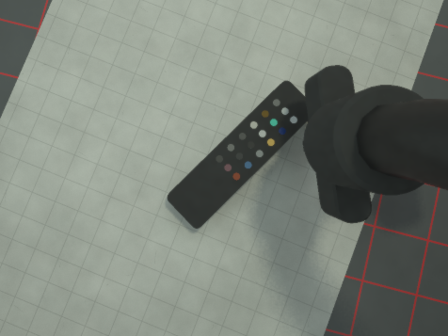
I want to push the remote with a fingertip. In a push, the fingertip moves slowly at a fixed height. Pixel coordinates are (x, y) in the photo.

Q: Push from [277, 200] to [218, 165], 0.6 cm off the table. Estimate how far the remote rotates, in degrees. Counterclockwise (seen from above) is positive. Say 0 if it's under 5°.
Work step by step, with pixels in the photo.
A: In the photo, it goes mostly left.
The center of mass is at [241, 153].
The push's line passes below the center of mass.
Pushing left, below the center of mass, turns it clockwise.
Answer: -26
